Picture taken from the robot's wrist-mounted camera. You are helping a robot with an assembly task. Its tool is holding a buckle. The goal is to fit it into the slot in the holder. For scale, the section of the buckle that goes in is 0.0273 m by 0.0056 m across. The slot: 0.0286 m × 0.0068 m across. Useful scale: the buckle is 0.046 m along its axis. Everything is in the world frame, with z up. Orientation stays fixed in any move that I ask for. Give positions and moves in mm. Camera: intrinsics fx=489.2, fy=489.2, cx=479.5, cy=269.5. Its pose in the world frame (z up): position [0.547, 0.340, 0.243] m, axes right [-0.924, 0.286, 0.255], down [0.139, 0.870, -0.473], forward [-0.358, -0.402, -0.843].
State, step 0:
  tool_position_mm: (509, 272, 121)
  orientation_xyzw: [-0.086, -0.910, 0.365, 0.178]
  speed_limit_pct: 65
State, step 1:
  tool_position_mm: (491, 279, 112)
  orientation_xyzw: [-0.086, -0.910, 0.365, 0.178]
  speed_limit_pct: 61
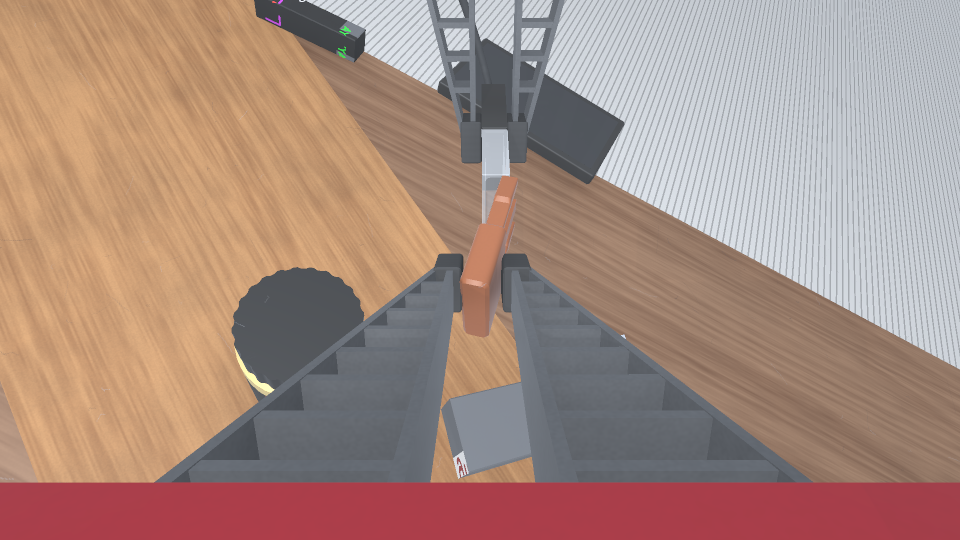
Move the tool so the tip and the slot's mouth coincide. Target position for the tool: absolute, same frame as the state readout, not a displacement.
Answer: (494, 277, 107)
